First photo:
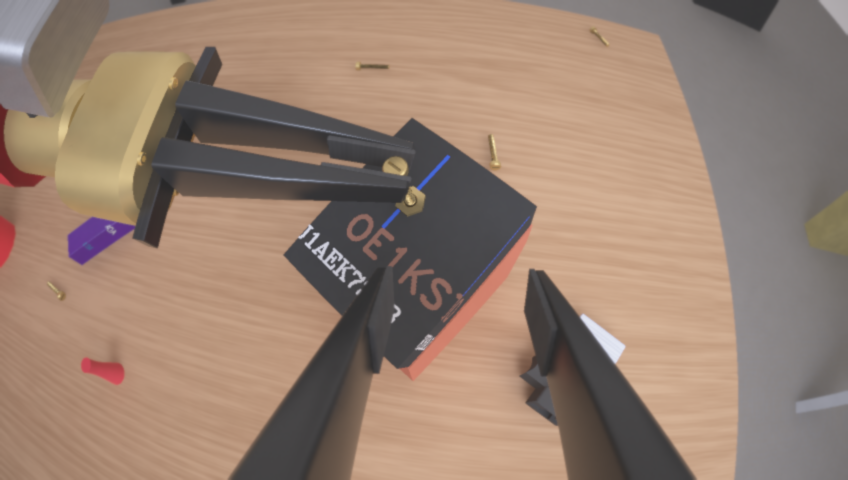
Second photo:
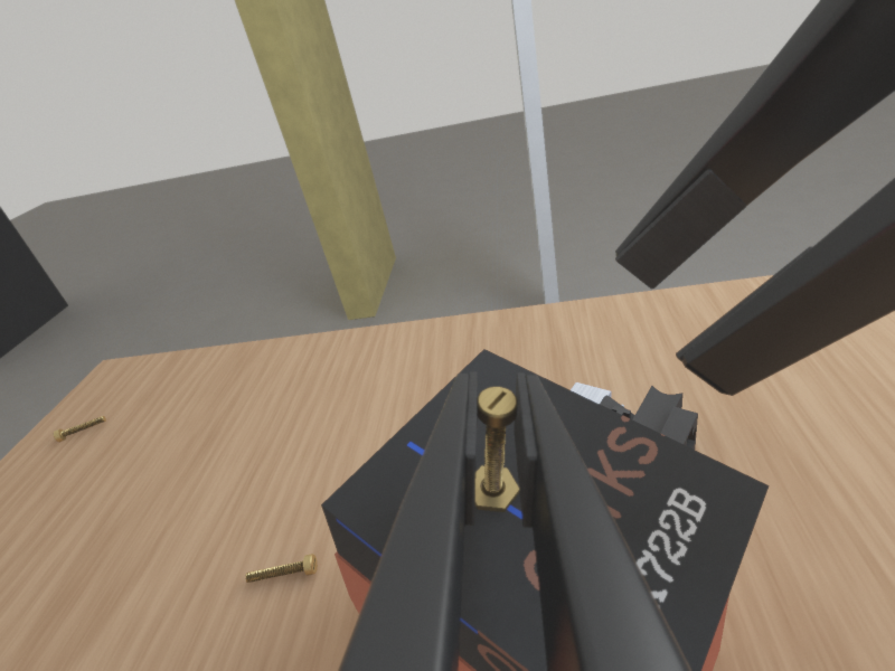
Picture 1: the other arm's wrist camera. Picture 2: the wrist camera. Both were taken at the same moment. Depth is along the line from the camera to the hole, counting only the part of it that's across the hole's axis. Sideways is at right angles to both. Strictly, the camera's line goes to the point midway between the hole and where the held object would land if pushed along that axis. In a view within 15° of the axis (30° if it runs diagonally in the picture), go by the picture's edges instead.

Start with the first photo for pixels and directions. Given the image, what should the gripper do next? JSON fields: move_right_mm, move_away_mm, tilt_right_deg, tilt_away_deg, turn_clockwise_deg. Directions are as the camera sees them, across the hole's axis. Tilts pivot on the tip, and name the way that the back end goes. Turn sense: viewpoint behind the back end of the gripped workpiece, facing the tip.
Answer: {"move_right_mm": -0.1, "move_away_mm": 0.1, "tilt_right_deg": 0, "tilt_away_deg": 0, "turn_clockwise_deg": 0}
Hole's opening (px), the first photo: (410, 200)
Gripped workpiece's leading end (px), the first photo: (410, 200)
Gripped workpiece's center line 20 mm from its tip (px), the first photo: (401, 182)
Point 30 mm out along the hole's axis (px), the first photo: (396, 171)
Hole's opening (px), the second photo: (492, 486)
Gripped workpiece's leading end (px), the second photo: (493, 485)
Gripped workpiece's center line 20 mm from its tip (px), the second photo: (495, 439)
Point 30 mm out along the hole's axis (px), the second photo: (496, 414)
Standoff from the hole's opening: 0.2 mm
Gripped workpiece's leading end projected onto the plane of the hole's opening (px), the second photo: (493, 485)
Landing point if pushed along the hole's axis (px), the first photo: (410, 200)
